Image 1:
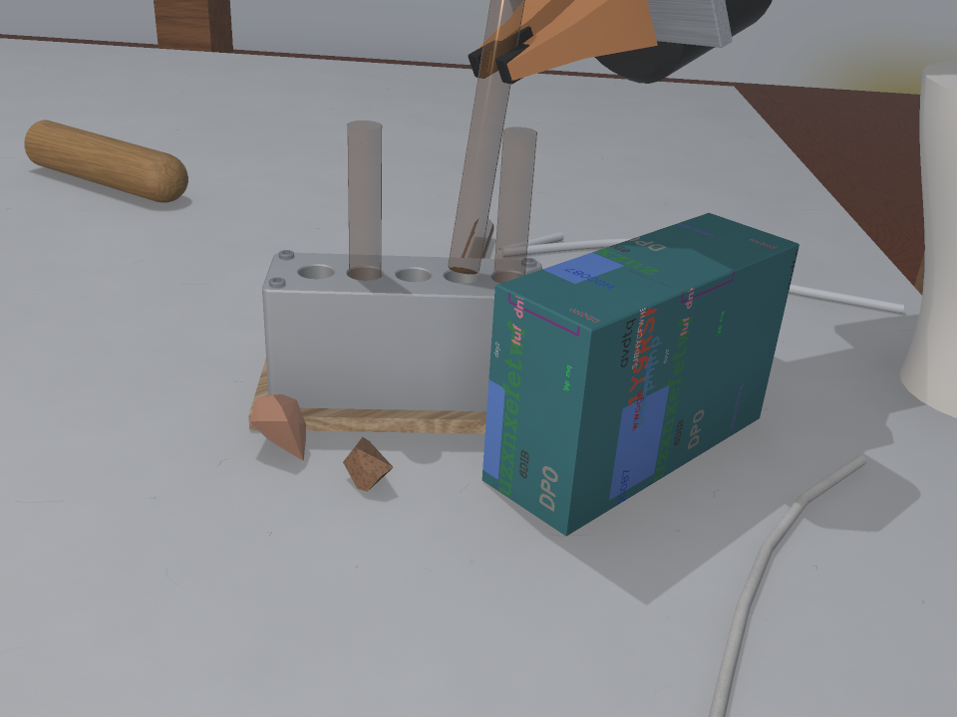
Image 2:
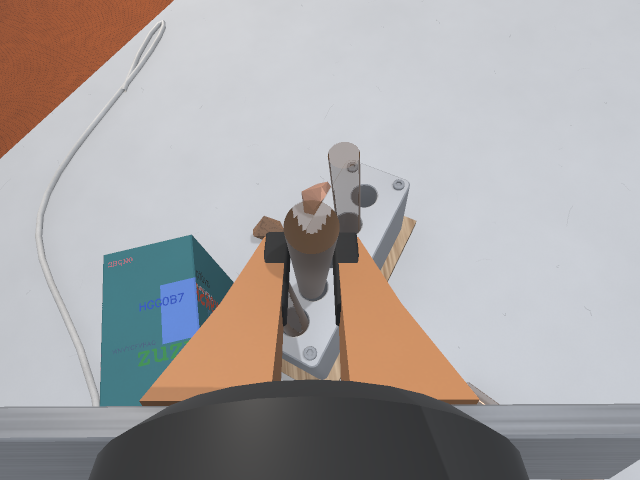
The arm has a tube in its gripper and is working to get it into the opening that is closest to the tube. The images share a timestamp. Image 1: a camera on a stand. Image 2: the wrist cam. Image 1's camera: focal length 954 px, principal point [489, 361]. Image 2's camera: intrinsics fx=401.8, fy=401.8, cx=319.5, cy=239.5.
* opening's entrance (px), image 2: [313, 287]
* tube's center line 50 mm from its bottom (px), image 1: [484, 143]
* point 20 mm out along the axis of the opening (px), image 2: [308, 272]

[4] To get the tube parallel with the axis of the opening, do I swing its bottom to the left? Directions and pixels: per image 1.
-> no

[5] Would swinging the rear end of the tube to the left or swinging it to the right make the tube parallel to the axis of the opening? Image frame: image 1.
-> left
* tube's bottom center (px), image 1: [463, 270]
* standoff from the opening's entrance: 2 mm
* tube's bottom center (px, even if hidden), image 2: [311, 285]
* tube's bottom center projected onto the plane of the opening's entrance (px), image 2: [311, 287]
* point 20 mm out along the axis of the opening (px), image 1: [464, 228]
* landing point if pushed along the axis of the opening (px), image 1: [462, 276]

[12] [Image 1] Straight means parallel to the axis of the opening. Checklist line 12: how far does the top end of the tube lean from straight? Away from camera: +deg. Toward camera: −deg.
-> 12°

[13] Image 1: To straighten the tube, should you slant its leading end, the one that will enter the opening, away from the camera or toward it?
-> away
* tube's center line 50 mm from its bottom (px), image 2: [311, 268]
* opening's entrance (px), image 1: [461, 275]
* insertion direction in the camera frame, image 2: [0.09, 0.42, 0.90]

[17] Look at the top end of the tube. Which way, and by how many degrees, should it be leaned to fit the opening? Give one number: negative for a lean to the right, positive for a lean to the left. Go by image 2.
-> +2°

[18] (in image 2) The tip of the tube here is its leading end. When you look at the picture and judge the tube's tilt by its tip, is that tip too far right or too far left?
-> The tip is too far left.
